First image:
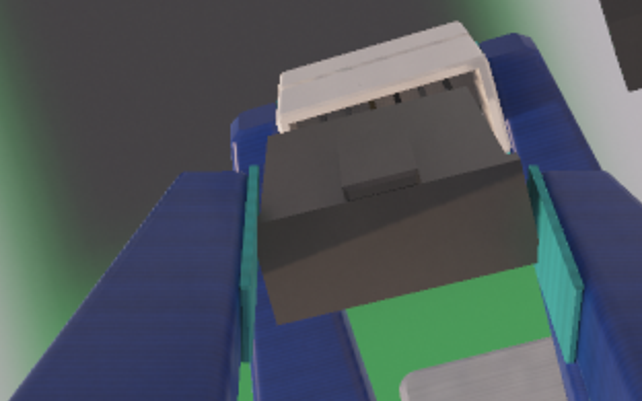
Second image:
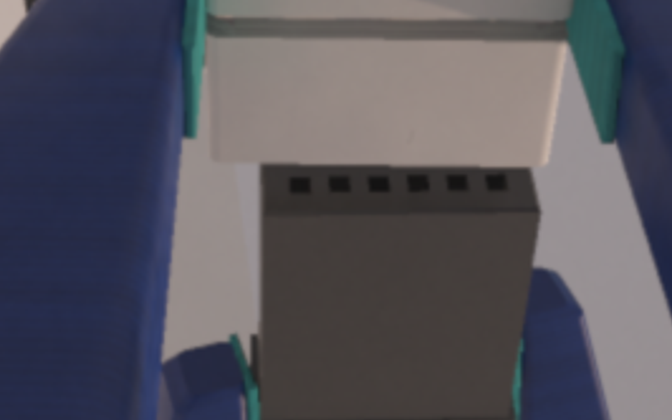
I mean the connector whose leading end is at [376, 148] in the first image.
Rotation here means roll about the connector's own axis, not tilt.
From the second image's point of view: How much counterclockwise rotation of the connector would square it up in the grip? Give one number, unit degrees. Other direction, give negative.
14
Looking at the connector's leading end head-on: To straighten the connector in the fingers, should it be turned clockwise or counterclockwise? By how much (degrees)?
counterclockwise, 14 degrees
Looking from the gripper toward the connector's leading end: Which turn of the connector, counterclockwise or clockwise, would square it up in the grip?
clockwise
